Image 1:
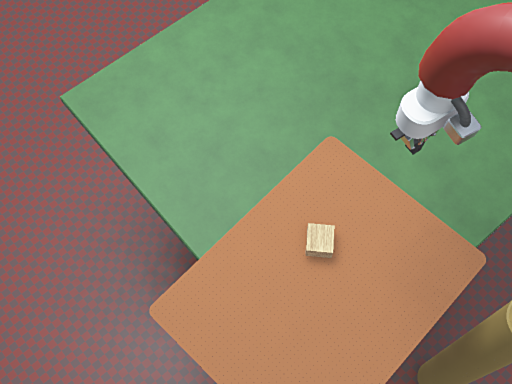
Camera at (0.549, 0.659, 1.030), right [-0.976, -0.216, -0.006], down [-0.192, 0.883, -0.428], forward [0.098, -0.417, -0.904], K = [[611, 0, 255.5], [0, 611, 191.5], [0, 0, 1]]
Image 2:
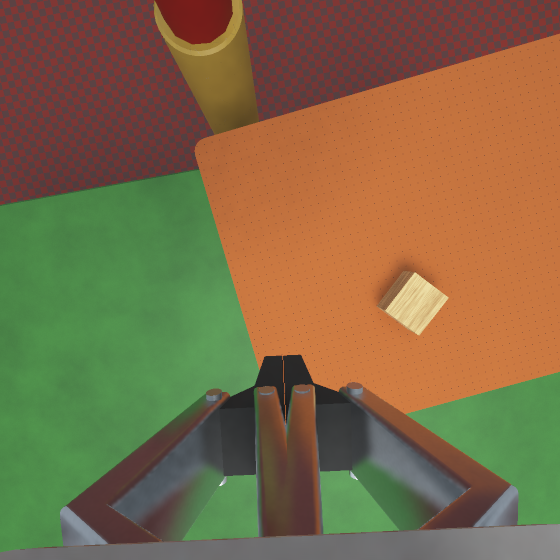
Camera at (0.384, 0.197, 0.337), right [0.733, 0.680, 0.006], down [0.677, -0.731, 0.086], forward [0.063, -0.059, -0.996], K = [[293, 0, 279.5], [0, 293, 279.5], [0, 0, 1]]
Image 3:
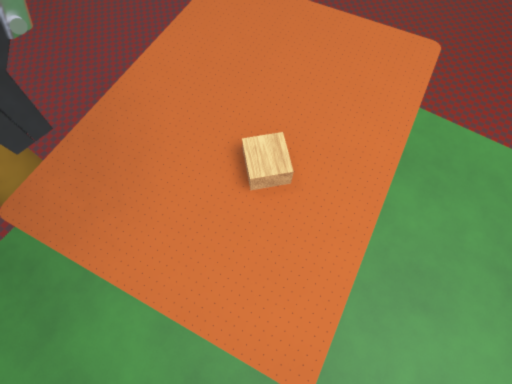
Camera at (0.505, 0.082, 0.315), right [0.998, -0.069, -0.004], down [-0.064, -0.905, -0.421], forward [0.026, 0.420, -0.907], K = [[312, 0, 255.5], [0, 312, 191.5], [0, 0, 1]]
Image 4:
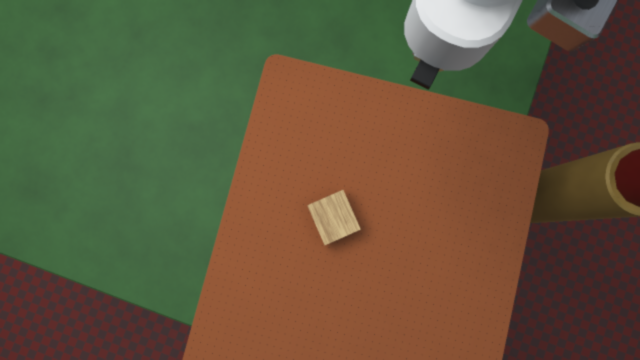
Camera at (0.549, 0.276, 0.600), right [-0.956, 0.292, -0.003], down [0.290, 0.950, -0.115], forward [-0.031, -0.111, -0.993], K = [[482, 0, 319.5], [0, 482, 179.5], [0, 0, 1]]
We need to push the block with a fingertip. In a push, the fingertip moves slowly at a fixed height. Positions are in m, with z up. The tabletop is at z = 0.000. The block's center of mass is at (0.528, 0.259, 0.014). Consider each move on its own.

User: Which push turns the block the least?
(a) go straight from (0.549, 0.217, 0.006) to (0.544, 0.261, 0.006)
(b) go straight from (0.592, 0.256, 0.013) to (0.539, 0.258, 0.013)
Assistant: (b)
